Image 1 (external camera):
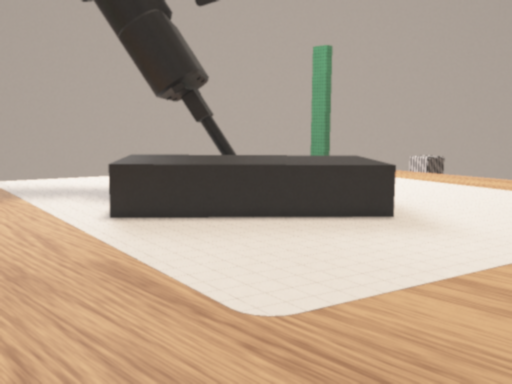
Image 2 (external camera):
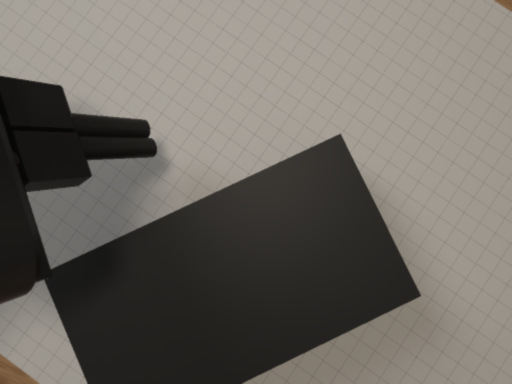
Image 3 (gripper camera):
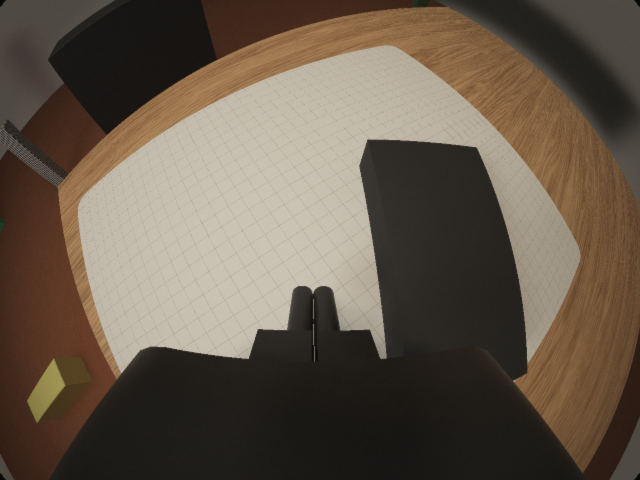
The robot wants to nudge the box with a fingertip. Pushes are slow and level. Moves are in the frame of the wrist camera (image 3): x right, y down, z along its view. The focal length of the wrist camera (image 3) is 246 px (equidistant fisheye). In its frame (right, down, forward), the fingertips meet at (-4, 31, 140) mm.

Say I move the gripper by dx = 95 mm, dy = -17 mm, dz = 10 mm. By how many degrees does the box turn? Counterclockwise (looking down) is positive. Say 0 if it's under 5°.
0
